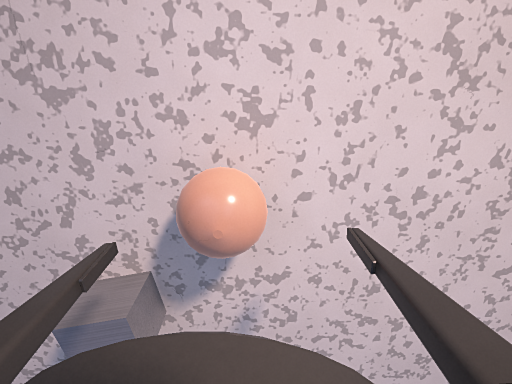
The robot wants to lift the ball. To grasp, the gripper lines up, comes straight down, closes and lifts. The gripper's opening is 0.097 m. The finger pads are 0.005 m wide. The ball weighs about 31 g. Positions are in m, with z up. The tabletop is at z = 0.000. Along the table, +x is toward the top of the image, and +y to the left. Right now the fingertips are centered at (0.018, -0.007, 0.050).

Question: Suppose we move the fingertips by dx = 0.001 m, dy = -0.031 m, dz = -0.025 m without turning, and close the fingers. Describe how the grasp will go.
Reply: A finger hits the ball on the way in.

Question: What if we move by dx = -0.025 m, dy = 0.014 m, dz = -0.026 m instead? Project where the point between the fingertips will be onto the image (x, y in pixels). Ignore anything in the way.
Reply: (210, 255)

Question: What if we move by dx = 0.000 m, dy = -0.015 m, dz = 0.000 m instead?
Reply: (268, 239)
